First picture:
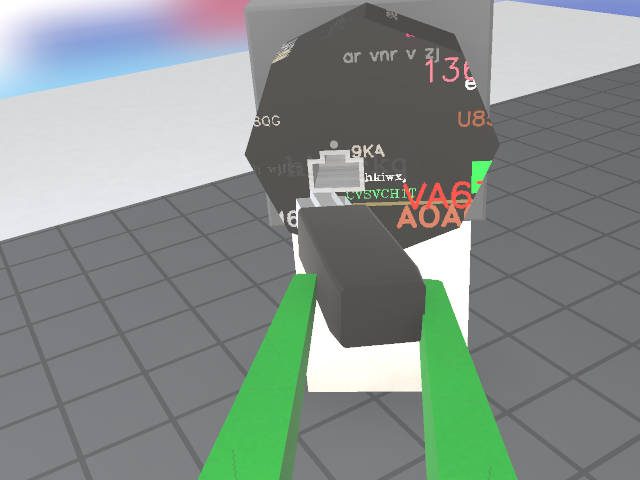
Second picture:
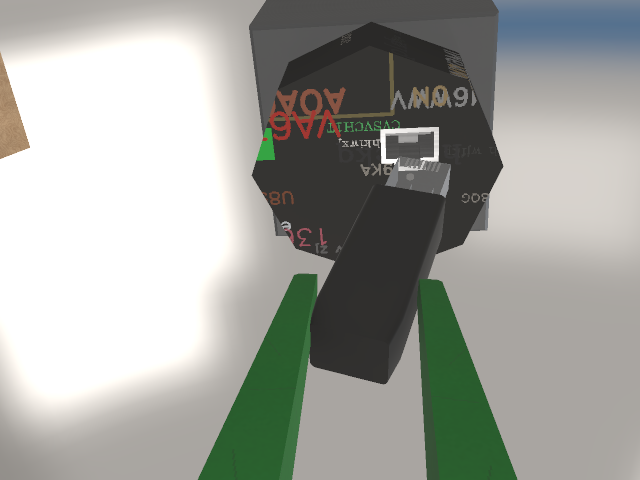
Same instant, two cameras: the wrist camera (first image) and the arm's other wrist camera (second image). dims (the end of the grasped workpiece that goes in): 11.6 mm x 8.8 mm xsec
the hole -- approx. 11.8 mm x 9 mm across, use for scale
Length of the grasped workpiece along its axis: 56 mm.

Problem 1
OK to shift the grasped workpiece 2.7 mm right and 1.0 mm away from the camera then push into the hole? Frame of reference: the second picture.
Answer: No. That move goes the wrong way. Swing the grasped workpiece's tail end 16 degrees right and 6 degrees towards the camera, pivoting on its leading end. Turn it 4 degrees counterclockwise, as seen from its tail end. Shift the grasped workpiece 2.7 mm left and 1.0 mm away from the camera. Then slide it straight in.
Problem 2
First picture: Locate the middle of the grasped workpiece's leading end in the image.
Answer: [320, 210]
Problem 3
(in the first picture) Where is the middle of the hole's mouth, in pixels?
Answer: [336, 175]
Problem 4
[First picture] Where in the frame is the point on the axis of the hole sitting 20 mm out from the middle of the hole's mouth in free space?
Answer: [330, 208]
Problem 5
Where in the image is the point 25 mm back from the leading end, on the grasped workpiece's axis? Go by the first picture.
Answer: [342, 247]
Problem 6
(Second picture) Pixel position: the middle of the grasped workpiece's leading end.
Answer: [423, 172]
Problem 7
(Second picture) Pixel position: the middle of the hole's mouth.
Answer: [409, 145]
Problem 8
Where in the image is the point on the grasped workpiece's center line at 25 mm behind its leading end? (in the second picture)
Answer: [395, 239]
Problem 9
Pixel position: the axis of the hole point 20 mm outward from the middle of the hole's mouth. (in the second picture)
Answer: [412, 181]
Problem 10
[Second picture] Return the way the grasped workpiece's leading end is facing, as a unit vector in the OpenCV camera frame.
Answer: [0.33, -0.60, 0.73]
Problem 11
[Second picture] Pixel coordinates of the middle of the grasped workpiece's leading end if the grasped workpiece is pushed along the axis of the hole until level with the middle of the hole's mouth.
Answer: [420, 140]
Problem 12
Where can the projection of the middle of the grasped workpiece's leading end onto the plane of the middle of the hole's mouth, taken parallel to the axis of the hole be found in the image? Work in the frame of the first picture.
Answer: [326, 180]
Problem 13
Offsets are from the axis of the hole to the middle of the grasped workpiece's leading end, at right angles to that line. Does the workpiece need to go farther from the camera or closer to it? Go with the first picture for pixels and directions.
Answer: Closer to the camera, by 1.8 mm.
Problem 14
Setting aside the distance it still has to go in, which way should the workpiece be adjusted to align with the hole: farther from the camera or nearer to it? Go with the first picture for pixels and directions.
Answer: Nearer
